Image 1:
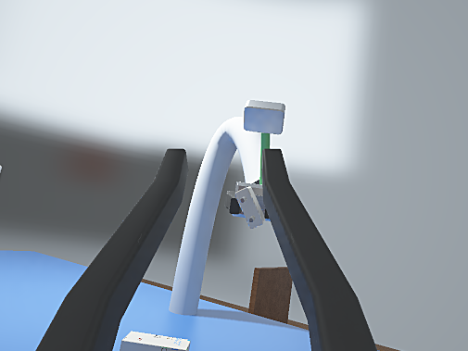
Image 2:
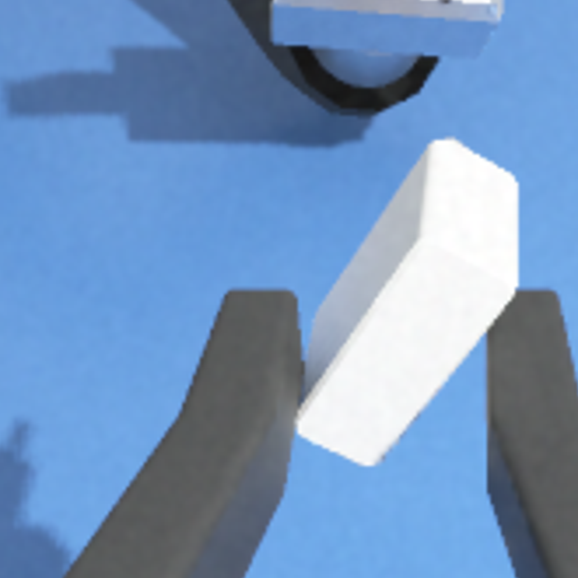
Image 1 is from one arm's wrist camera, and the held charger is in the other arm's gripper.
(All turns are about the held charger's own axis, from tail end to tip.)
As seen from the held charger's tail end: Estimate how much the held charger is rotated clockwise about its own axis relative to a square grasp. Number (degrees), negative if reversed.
32

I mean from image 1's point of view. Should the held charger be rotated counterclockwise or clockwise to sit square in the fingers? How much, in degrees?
Clockwise, 32°

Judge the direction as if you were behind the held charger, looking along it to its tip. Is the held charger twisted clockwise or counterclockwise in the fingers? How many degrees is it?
Clockwise, 32°

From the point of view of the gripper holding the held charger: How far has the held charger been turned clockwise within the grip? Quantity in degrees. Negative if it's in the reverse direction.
32
